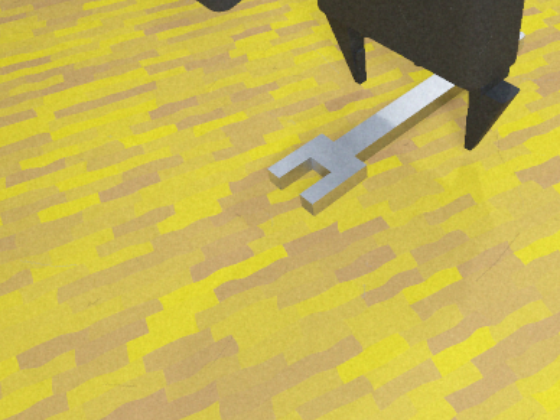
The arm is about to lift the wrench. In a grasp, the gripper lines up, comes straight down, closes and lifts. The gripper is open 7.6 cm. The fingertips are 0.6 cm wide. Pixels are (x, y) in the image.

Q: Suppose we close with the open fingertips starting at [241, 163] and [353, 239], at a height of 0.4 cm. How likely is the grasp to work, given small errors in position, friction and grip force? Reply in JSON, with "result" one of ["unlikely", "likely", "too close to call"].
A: {"result": "too close to call"}
